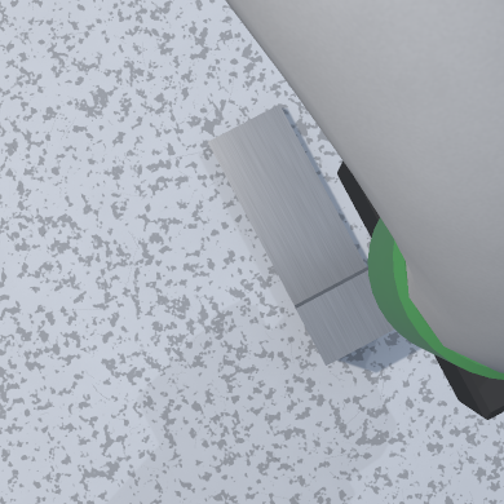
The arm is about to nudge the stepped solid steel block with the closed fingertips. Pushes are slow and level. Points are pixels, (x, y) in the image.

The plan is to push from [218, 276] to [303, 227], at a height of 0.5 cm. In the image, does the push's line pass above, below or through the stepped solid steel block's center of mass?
Above it

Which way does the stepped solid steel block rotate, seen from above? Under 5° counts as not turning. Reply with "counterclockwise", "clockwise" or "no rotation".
clockwise
